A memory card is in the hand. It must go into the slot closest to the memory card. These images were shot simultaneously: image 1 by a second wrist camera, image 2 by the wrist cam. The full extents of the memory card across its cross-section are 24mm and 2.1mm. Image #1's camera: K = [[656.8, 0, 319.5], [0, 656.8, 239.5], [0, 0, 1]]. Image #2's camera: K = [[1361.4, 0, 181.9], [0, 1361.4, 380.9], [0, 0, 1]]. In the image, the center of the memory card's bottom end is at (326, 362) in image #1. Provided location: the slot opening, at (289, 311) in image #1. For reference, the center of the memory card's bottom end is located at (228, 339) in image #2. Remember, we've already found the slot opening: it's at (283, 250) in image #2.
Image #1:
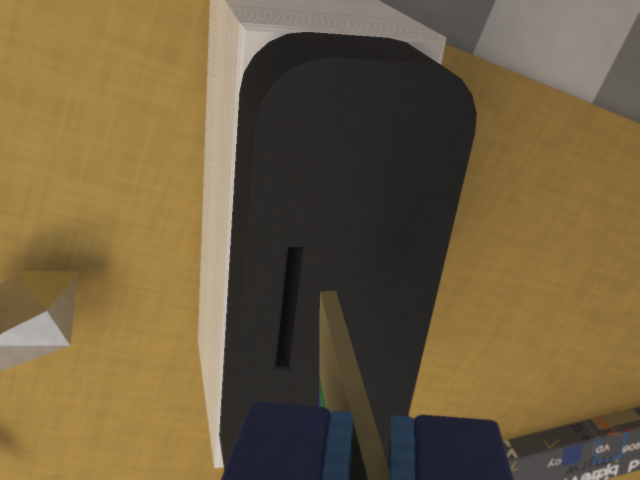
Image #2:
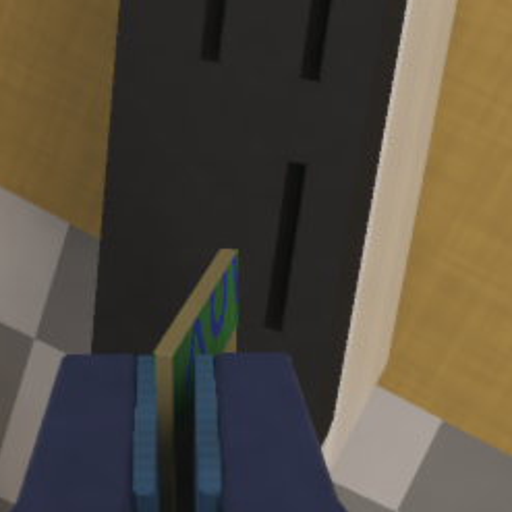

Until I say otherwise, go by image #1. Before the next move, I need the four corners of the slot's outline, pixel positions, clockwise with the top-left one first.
(288, 248), (304, 247), (289, 367), (276, 368)

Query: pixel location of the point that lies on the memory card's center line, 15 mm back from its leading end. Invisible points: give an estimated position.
(345, 443)

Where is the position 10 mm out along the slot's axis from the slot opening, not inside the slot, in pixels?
(301, 347)

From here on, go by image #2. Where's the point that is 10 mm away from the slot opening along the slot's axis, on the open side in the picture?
(262, 274)

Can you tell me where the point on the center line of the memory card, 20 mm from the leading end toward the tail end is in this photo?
(191, 408)

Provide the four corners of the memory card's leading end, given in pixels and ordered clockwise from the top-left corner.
(221, 247), (238, 249), (235, 425), (219, 423)

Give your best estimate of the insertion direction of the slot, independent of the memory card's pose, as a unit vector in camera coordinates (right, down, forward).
[0.33, -0.40, 0.85]

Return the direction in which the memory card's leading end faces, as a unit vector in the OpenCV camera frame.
[0.24, -0.42, 0.88]

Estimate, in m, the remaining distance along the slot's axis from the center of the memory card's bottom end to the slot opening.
0.0202 m

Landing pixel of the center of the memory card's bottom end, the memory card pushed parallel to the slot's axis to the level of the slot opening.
(272, 284)

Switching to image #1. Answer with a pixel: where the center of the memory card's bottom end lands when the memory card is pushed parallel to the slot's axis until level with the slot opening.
(296, 284)

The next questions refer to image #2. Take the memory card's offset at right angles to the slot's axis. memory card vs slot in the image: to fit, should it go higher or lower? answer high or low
high

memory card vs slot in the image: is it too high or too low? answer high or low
low

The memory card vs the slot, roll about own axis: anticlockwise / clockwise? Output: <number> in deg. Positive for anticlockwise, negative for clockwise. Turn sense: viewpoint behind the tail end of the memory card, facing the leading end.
6

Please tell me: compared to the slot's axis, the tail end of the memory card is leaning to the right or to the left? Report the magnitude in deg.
right, 5°

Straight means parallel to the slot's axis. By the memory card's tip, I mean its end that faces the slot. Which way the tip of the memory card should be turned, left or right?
It should be turned to the right.

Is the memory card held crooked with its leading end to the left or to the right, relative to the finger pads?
right

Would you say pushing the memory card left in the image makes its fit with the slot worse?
Yes

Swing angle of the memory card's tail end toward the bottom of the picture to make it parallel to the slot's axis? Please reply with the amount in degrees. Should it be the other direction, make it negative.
0
